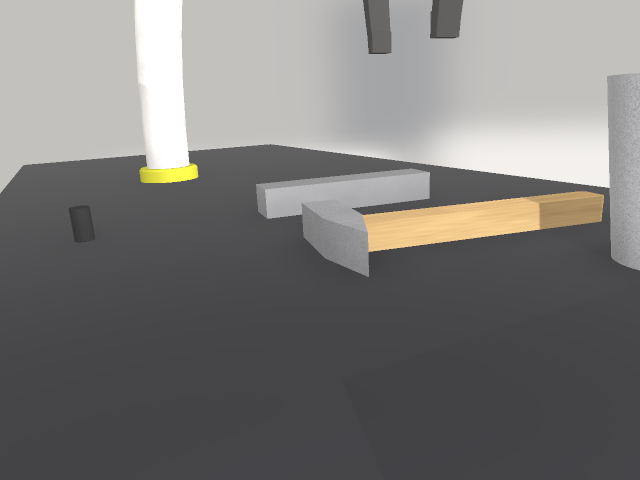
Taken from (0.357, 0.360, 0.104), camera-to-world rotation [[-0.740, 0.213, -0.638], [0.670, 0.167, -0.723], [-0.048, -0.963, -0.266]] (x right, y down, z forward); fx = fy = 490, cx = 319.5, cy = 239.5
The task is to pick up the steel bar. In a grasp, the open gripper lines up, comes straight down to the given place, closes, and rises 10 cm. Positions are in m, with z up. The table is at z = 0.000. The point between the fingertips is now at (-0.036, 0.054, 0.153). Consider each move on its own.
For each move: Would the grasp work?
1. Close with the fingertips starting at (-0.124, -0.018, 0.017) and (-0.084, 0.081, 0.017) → No.
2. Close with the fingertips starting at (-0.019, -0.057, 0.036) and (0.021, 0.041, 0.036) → No.
